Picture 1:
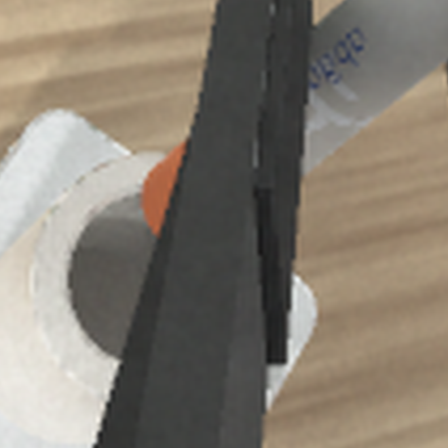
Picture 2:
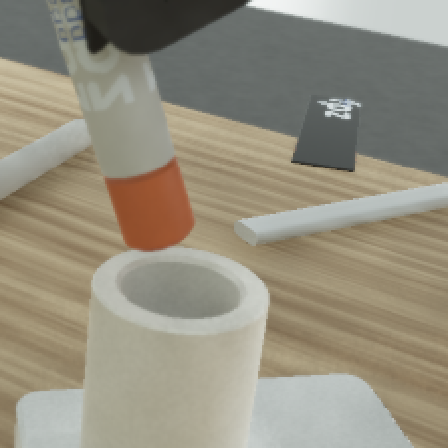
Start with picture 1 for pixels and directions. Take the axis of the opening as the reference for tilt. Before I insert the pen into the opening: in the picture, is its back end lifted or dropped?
Lifted
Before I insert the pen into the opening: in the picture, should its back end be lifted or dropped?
Dropped
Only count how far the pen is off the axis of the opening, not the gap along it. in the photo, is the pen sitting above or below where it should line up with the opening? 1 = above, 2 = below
1
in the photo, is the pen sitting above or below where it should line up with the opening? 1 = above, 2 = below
1
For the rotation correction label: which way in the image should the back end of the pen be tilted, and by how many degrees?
Left, 15°
